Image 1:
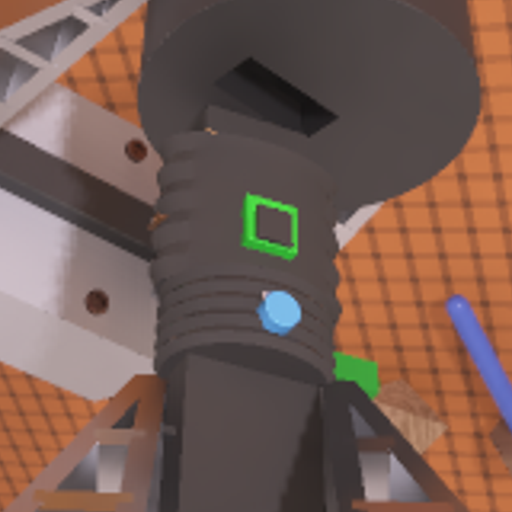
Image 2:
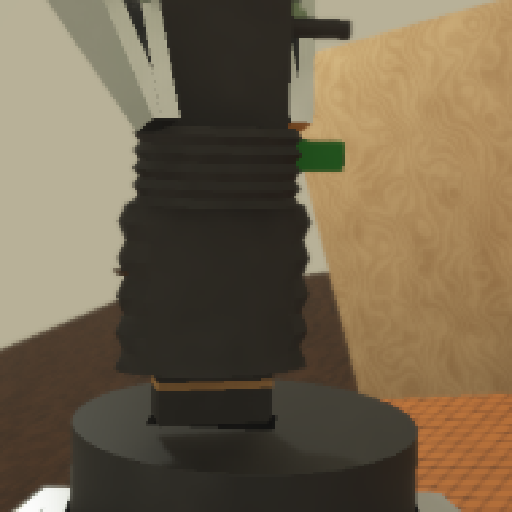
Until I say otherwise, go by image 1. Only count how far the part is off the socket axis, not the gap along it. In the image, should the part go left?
No

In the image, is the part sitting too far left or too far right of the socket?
Left

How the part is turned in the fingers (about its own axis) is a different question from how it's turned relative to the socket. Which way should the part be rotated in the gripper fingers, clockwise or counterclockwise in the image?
Counterclockwise

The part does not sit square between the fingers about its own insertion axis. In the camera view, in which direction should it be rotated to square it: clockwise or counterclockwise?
Counterclockwise

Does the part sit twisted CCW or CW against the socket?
It sits twisted 19° CCW.

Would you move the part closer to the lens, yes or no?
Yes

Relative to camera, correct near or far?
Near

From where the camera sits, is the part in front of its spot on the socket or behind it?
behind
